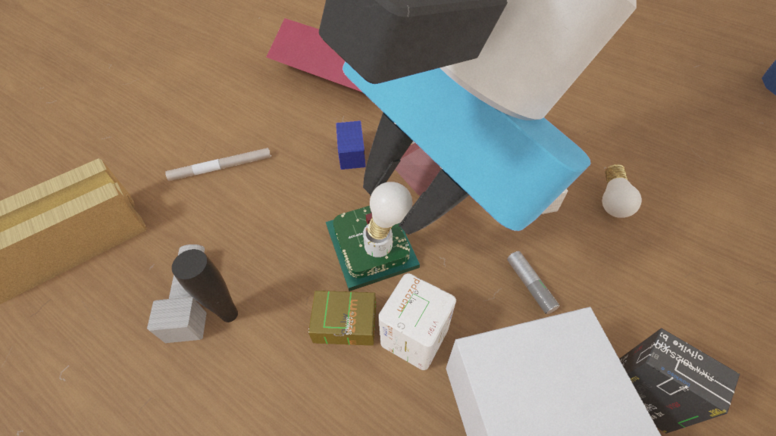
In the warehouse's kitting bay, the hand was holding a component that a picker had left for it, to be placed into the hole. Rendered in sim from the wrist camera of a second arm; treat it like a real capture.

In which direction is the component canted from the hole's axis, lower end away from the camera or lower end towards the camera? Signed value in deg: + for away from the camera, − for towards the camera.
-0.4
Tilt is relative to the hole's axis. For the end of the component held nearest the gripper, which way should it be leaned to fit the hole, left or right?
left
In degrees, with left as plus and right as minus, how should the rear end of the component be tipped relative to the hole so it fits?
+17.5°
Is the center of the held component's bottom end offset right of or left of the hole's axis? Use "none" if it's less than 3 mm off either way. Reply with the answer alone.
none
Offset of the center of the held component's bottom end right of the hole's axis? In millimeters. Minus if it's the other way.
0
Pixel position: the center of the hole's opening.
(377, 233)
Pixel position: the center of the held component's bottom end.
(377, 231)
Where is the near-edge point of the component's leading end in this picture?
(378, 239)
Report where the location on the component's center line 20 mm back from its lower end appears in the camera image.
(386, 212)
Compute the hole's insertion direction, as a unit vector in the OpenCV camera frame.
[0.01, 0.58, 0.82]
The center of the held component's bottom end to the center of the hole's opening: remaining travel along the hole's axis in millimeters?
4 mm
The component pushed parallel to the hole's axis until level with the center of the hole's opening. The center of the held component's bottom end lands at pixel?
(377, 234)
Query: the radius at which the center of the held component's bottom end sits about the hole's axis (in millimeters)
1
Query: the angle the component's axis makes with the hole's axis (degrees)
17.5
